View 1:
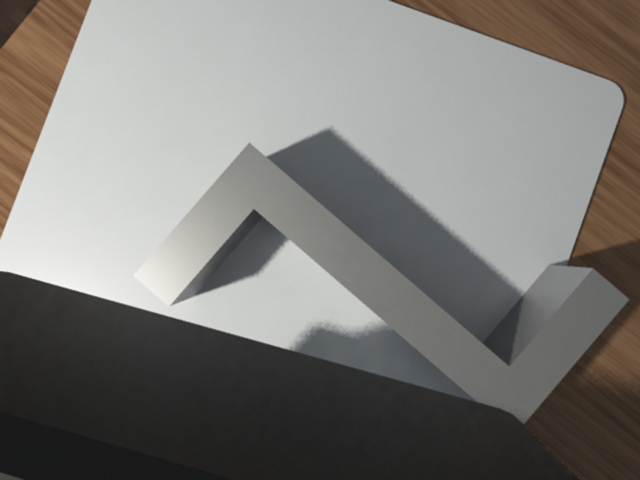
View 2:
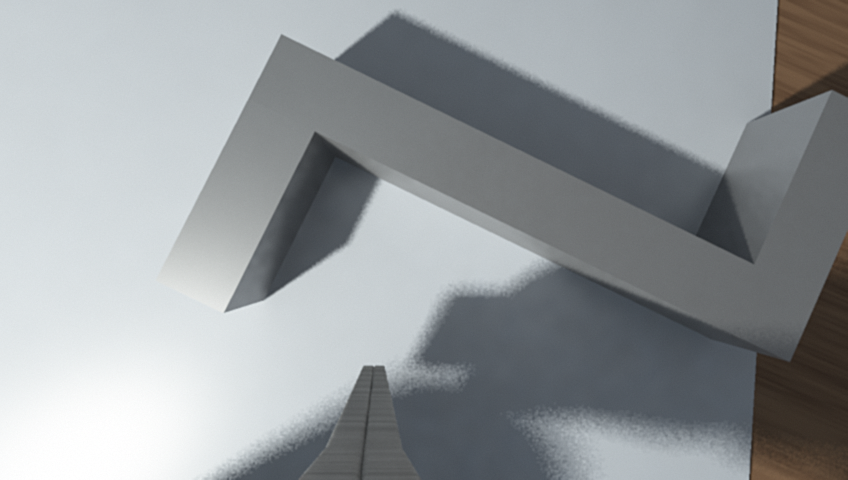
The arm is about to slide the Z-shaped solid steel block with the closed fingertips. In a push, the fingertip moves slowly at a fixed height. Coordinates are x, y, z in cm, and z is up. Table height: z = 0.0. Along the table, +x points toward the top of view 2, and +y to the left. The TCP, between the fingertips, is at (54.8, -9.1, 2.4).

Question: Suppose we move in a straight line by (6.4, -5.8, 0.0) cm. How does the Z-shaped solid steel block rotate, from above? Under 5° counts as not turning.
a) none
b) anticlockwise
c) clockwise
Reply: a

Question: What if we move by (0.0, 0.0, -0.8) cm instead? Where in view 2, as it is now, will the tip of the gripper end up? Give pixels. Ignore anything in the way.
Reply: (377, 365)

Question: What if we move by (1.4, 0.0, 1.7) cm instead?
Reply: (368, 334)

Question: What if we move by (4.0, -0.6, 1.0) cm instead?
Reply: (394, 225)
